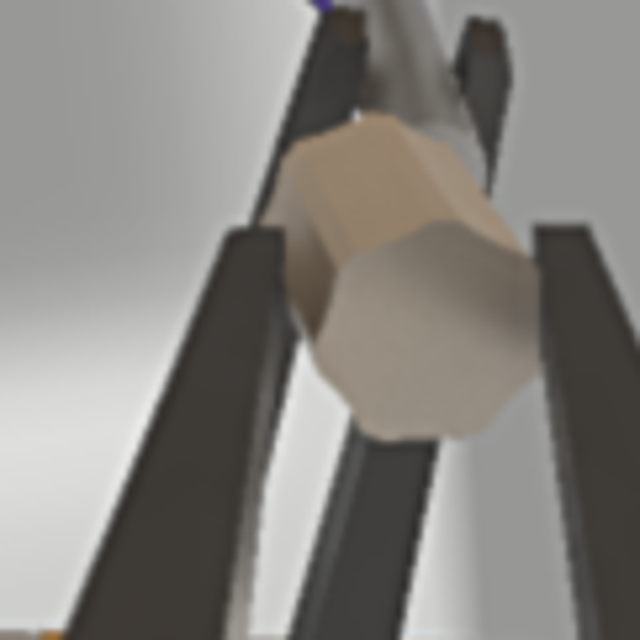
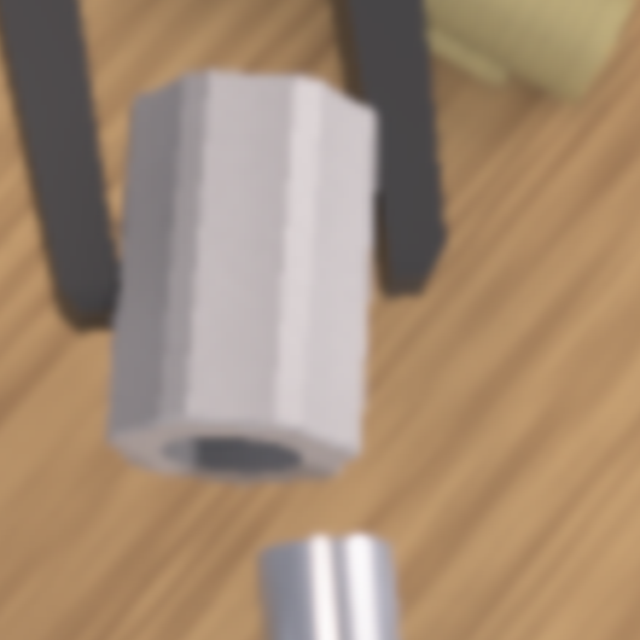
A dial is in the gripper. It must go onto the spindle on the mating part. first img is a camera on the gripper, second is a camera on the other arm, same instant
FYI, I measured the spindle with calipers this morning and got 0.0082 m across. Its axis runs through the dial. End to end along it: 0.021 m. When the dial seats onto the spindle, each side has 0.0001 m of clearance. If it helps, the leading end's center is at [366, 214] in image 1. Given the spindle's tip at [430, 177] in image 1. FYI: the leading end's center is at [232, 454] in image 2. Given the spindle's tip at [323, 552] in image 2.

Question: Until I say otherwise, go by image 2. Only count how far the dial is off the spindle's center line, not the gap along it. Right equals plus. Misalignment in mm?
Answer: -5 mm

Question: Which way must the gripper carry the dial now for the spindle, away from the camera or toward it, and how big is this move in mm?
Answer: Away from the camera, 1 mm.

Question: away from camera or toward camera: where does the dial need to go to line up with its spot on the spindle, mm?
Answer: away from camera, 1 mm

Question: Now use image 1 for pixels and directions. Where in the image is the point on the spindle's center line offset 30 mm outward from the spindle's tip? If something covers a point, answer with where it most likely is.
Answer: [480, 346]

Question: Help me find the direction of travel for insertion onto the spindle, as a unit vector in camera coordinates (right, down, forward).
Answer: [-0.09, -0.26, 0.96]

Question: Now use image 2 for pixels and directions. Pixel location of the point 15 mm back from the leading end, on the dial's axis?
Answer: [247, 214]

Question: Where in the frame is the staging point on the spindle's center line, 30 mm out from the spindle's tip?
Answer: [290, 74]

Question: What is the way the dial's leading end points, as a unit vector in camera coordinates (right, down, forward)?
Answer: [-0.05, 0.97, -0.23]

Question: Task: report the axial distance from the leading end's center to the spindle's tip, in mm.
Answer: 6

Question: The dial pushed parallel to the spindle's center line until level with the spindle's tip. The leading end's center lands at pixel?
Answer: [238, 554]

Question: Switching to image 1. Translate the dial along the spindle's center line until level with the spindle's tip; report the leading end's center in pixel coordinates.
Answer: [360, 185]
